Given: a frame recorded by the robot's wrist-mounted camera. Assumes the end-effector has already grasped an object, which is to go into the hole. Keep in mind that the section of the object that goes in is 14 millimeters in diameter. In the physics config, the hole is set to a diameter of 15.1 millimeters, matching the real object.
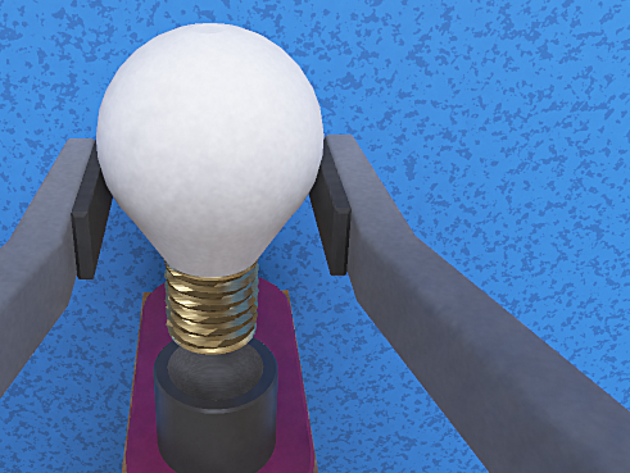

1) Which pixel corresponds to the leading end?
[212, 327]

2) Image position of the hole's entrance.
[215, 366]

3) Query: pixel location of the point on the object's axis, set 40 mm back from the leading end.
[209, 79]

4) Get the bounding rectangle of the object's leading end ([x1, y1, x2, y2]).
[168, 301, 255, 356]

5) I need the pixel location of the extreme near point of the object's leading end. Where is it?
[212, 356]

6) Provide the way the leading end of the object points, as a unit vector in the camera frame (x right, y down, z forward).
[0.01, 0.89, 0.46]

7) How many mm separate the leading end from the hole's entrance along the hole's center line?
7.6 mm

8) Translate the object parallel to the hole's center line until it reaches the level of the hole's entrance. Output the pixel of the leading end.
[212, 366]

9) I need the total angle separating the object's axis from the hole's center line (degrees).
0.2°
